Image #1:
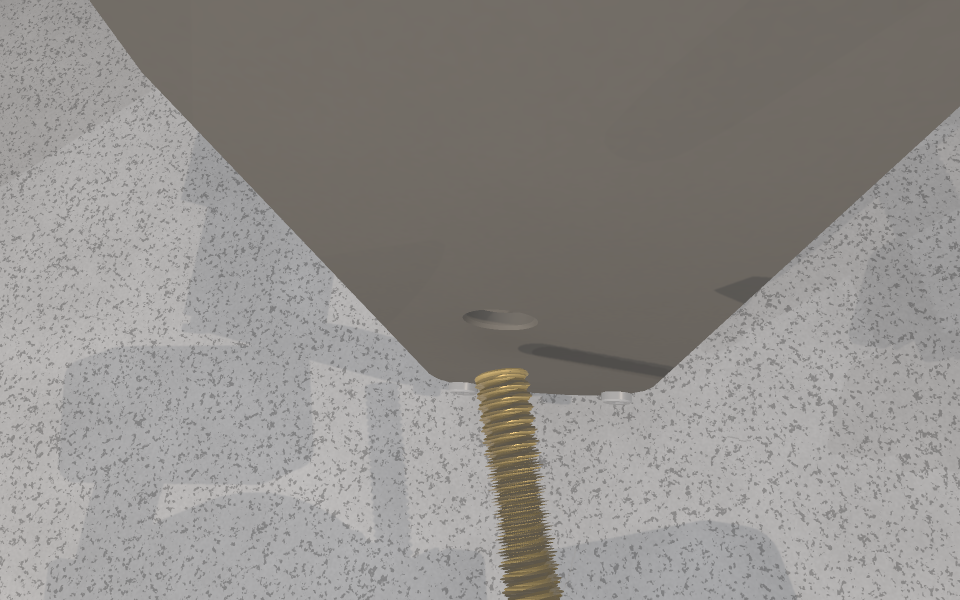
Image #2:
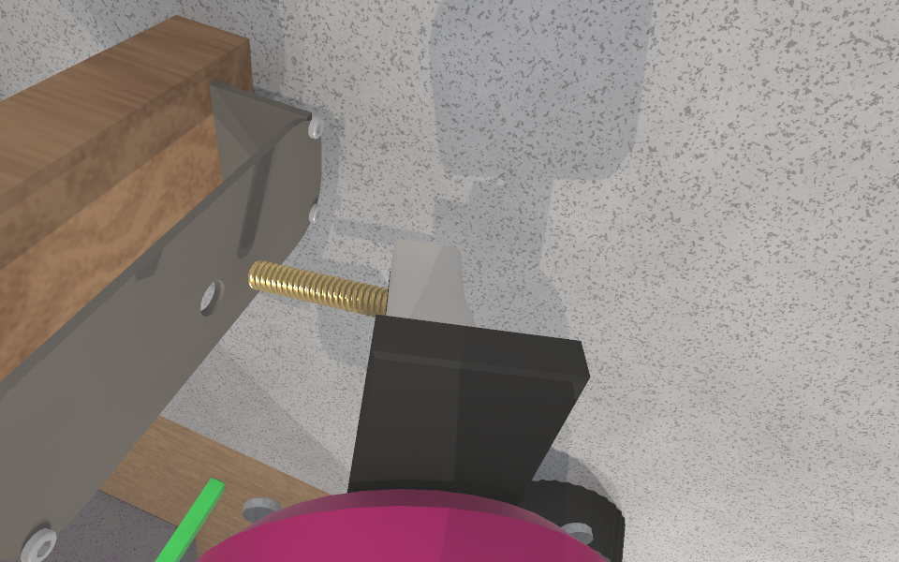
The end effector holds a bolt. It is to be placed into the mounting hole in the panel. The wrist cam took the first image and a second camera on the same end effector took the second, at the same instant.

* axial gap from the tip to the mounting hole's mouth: 4.7 mm
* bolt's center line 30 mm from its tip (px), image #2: [360, 298]
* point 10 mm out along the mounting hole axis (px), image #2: [249, 311]
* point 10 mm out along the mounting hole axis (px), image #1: [494, 399]
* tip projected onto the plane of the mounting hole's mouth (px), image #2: [240, 268]
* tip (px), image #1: [500, 374]
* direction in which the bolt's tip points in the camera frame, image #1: [-0.13, -0.93, 0.33]
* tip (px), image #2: [256, 274]
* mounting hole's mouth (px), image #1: [500, 320]
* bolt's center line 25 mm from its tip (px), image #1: [528, 562]
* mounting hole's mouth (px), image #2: [212, 298]

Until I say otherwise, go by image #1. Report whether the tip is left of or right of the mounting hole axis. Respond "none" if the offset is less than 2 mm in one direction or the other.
none

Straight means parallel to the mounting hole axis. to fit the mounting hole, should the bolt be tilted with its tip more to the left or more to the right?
right

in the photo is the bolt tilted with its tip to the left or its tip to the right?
left

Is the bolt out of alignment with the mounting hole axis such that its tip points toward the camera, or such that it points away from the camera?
away

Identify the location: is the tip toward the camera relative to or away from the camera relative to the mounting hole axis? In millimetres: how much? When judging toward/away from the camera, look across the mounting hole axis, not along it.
away, 12.0 mm

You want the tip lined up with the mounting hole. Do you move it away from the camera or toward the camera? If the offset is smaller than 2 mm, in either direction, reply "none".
toward
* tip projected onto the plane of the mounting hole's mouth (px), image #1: [503, 342]

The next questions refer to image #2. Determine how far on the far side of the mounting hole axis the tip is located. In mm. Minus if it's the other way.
7.4

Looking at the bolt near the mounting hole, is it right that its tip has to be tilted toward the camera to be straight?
Yes

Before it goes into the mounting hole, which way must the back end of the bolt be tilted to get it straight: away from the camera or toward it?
The back end must be tilted 10° away from the camera.
